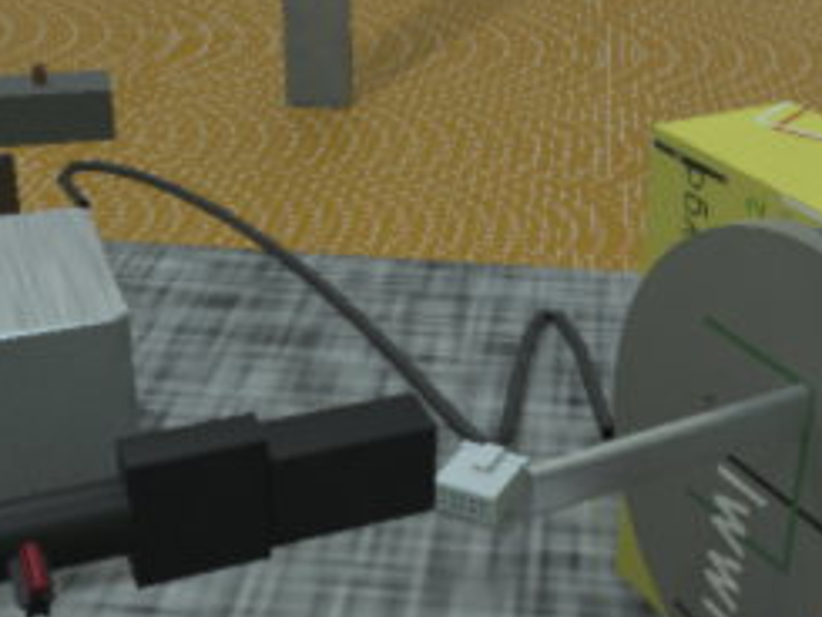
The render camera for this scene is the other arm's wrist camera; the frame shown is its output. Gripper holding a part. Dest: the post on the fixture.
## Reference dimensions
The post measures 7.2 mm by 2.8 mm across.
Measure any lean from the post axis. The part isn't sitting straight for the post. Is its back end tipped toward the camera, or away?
Away

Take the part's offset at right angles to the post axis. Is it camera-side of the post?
No.

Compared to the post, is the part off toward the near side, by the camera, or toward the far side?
Toward the far side, 9.7 mm.

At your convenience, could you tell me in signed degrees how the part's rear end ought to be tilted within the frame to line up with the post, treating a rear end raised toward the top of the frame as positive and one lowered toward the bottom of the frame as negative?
-4°

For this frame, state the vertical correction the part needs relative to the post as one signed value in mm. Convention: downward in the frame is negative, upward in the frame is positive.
-8.6 mm

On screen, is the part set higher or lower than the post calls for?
higher

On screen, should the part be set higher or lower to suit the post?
lower
